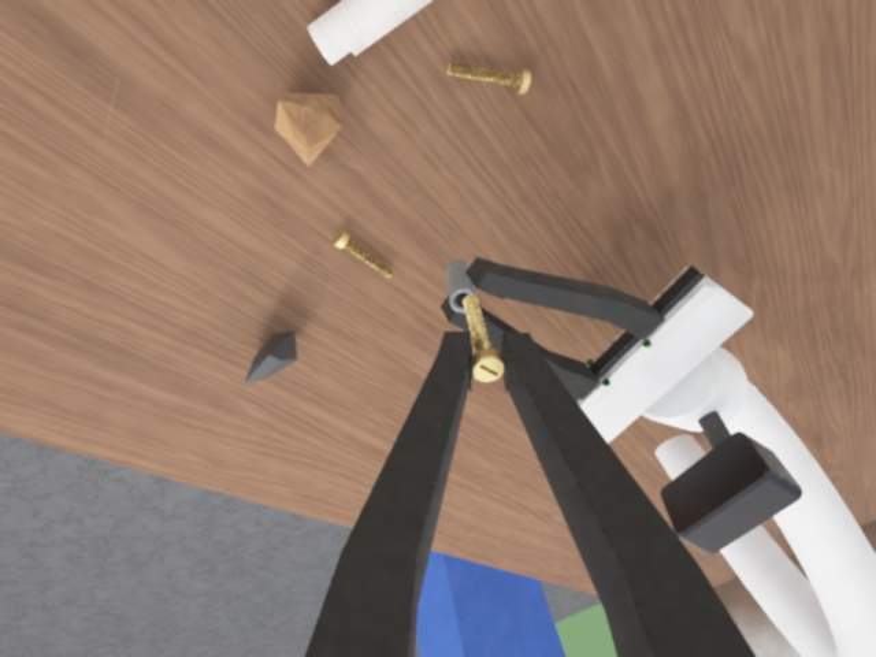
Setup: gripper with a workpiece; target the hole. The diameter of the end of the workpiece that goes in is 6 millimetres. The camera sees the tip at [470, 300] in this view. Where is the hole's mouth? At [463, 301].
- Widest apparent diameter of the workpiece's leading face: 14 px
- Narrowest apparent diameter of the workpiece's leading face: 12 px
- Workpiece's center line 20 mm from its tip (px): [477, 329]
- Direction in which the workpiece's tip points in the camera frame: [-0.09, -0.59, 0.80]
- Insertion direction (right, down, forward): [-0.02, -0.48, 0.88]
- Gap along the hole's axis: 6.8 mm
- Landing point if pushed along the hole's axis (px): [468, 293]

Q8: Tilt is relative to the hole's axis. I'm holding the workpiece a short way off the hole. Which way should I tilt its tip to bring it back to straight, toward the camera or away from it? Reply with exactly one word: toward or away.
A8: away

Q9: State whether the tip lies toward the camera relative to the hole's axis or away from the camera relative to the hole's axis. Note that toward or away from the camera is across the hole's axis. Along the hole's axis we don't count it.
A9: Toward
